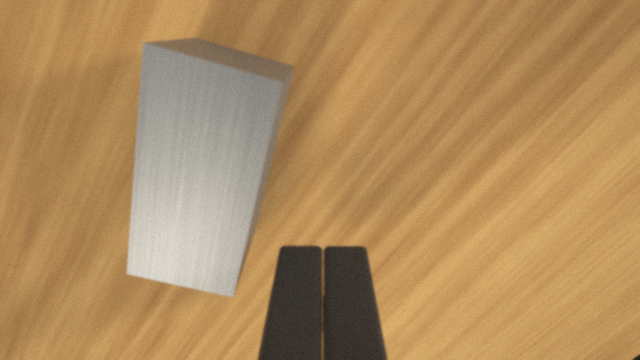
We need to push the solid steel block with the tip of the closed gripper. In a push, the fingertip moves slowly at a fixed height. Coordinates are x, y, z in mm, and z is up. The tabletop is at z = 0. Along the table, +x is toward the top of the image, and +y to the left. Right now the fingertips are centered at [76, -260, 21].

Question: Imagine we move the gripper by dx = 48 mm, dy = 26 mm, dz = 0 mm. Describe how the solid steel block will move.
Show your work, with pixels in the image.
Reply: The push goes from [322, 276] to [200, 91].
In the image, it goes mostly up.
The center of mass is at [214, 165]. Projected to the push's height, it's at [205, 176].
The push's line passes right of the center of mass.
Pushing up, right of the center of mass, turns it counterclockwise.
Answer: It slides, and turns counterclockwise by about 20° (seen from above).

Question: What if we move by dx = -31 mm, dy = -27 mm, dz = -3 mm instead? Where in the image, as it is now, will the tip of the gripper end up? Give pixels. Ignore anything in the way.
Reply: [410, 351]
